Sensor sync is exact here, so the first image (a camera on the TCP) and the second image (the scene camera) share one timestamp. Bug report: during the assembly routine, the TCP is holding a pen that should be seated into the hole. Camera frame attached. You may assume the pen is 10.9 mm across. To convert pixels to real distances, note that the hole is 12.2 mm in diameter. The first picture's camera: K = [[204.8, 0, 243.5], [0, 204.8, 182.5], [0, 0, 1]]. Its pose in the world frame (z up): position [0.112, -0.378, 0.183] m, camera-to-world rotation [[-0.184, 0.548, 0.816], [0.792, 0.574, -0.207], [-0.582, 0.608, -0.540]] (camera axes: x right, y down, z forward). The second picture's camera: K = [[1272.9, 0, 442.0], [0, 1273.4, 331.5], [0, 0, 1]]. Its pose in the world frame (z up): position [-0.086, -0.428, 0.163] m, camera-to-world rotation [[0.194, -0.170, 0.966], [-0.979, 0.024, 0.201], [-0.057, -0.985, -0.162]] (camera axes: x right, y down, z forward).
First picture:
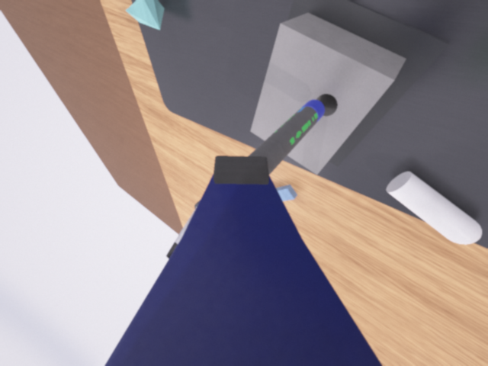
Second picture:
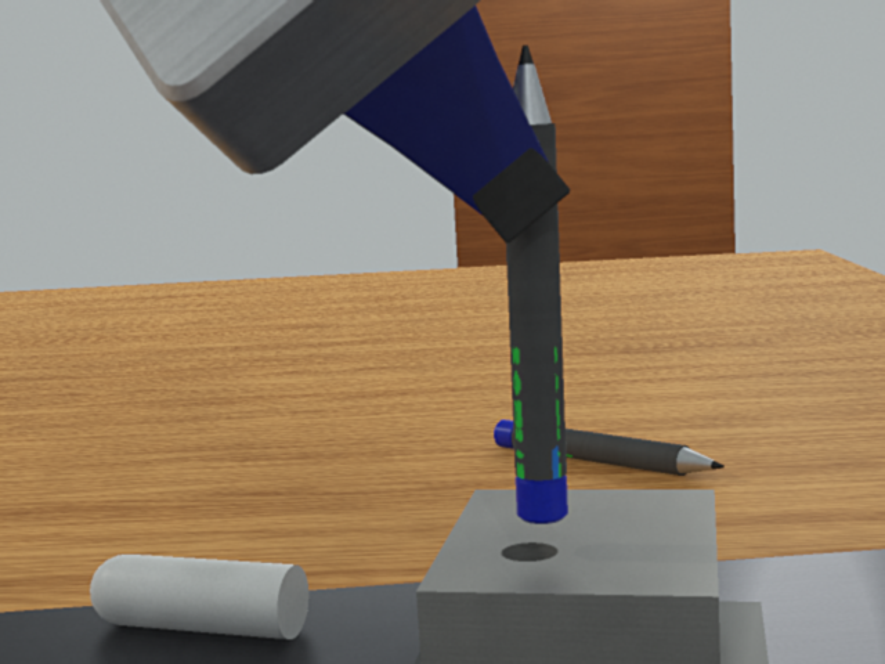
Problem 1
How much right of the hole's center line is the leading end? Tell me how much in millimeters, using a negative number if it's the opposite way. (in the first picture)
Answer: -3.1

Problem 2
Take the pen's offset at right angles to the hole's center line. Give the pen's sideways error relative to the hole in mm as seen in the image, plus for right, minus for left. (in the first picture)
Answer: -3.1 mm

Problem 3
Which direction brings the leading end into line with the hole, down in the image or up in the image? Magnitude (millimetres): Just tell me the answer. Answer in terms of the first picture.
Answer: 0.0 mm

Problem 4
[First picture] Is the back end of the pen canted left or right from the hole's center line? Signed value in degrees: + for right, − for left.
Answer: 0
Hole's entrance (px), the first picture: (325, 105)
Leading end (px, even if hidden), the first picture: (314, 109)
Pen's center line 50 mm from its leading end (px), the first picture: (263, 160)
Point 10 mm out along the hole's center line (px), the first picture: (318, 113)
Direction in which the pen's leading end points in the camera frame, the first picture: [0.59, -0.60, 0.54]
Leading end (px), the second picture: (542, 517)
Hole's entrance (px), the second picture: (529, 551)
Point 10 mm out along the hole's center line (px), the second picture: (527, 506)
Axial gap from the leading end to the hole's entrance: 7.4 mm
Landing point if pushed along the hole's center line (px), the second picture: (544, 551)
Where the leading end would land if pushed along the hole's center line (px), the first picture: (320, 103)
